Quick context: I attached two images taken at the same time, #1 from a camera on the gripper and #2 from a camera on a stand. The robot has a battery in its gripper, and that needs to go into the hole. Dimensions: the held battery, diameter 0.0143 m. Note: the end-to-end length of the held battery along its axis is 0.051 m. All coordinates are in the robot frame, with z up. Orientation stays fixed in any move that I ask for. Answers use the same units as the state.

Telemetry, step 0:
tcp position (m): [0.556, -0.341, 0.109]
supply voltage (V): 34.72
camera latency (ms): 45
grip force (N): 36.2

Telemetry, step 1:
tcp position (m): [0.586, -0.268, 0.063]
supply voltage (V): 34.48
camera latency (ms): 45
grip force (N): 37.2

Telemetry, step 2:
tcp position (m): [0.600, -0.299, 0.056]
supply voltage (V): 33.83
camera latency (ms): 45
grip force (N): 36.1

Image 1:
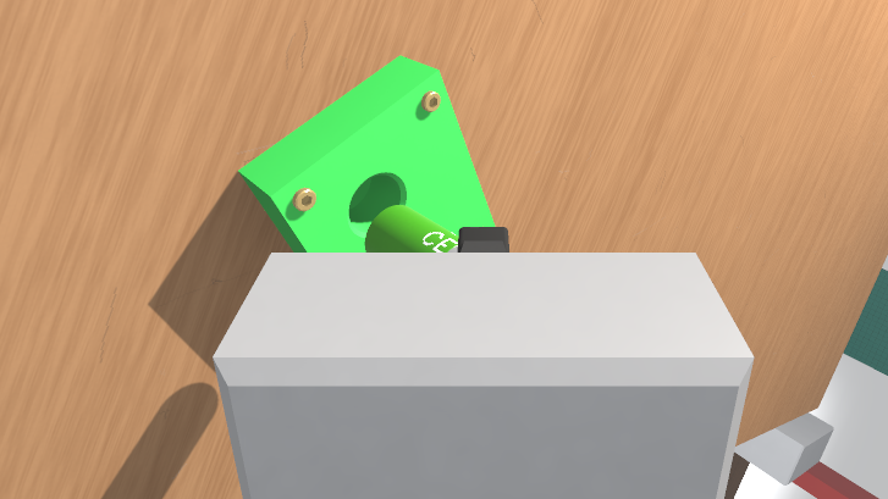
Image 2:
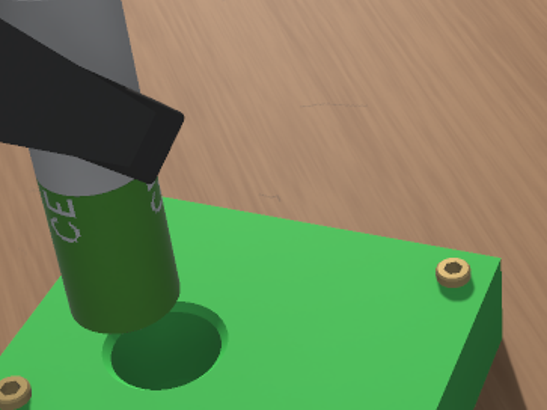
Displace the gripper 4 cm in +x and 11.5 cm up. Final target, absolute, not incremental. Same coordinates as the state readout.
[0.640, -0.299, 0.171]
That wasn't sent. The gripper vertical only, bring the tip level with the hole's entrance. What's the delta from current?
[0.000, 0.000, -0.012]
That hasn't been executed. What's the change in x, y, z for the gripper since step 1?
[0.014, -0.031, -0.007]
